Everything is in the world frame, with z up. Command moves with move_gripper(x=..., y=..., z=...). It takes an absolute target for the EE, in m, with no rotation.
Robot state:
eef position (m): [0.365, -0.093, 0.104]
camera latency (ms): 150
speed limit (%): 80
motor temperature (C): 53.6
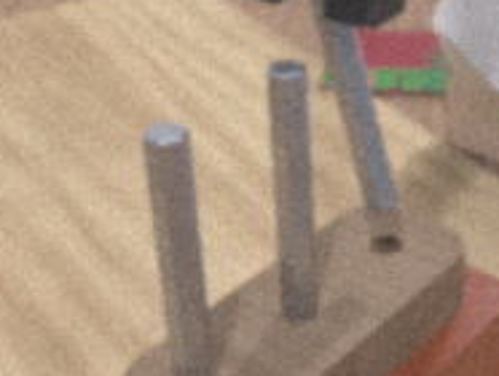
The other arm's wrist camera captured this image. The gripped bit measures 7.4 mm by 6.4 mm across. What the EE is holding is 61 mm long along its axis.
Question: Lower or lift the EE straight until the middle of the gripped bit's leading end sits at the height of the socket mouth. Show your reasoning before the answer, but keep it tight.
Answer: Now at [0.365, -0.093, 0.104]
Move by [0.000, 0.000, -0.012]
x: 0.365 + 0.000 = 0.365
y: -0.093 + 0.000 = -0.093
z: 0.104 - 0.012 = 0.092
=> move_gripper(x=0.365, y=-0.093, z=0.092)
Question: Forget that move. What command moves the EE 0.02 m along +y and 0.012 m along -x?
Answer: move_gripper(x=0.353, y=-0.073, z=0.104)
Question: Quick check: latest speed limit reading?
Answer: 80%
